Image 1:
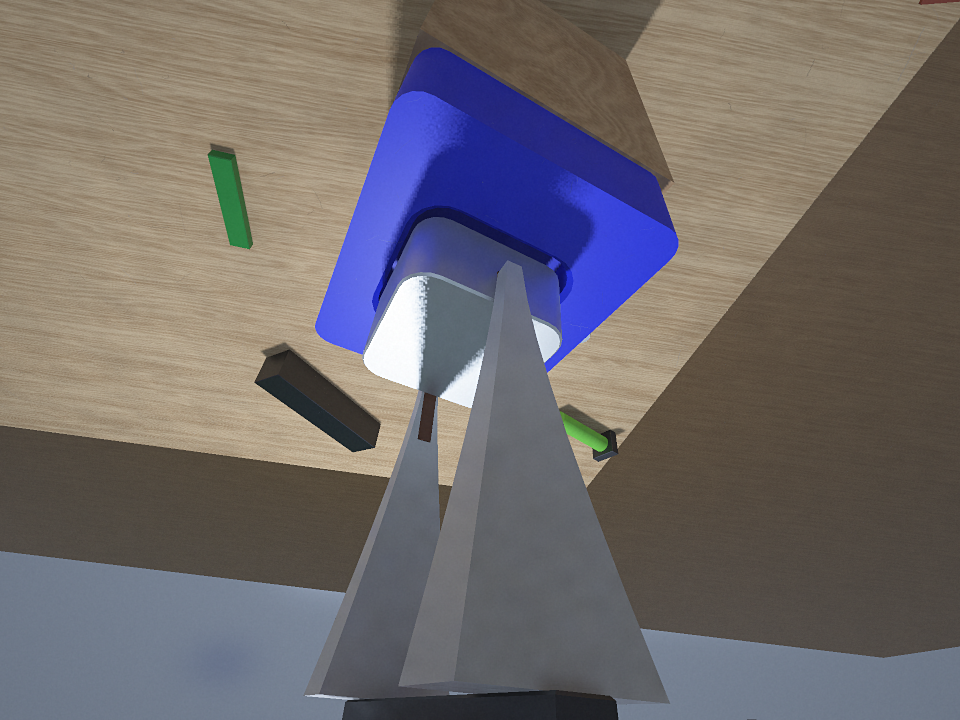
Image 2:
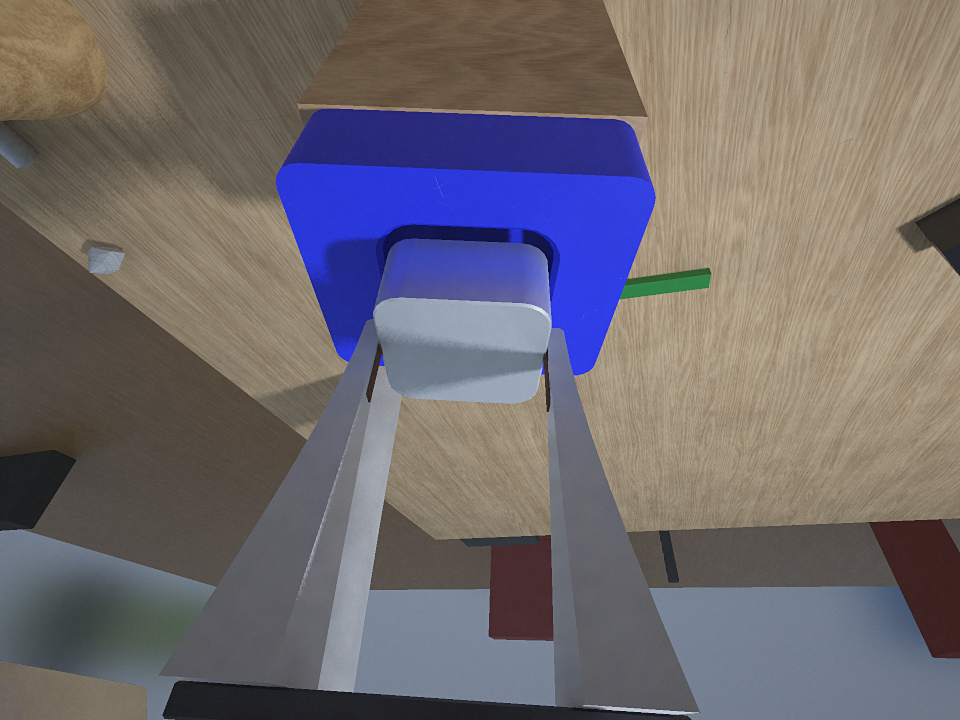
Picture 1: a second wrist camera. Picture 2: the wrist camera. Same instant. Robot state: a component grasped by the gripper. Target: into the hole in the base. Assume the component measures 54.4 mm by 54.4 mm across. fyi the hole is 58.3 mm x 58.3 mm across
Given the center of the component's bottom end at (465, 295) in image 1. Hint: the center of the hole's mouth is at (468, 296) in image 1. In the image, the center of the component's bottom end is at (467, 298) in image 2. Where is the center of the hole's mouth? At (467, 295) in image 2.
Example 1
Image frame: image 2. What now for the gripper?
It's lined up and straight, so guide it straight in.
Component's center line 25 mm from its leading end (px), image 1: (457, 346)
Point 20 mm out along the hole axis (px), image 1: (462, 335)
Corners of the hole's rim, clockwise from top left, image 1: (425, 198), (581, 274), (498, 364), (369, 314)
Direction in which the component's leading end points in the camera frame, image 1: [0.08, -0.76, 0.65]
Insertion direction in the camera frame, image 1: [0.08, -0.76, 0.65]
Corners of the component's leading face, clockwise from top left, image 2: (386, 237), (549, 244), (530, 346), (404, 340)
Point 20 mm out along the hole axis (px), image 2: (463, 337)
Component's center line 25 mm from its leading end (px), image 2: (463, 351)
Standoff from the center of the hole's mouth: 0.2 mm
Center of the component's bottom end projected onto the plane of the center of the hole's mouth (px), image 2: (467, 298)
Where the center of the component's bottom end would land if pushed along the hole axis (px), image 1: (465, 295)
